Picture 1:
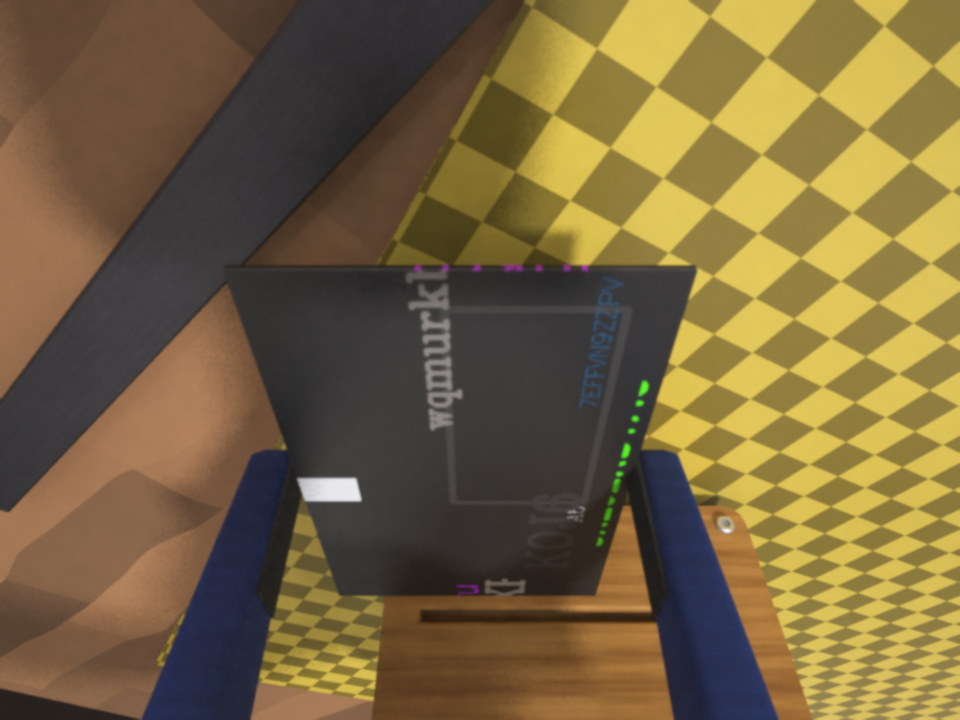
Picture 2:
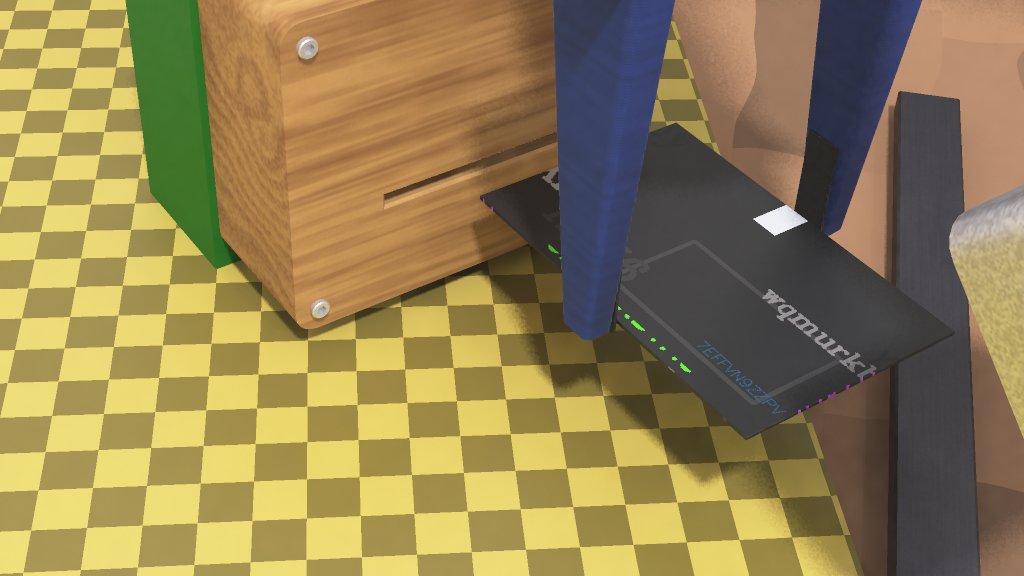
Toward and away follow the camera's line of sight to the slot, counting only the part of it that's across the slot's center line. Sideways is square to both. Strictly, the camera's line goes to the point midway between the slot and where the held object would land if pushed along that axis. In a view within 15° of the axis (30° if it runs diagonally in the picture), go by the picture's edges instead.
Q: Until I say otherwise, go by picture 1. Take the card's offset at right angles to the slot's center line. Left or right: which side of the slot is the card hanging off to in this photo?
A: left
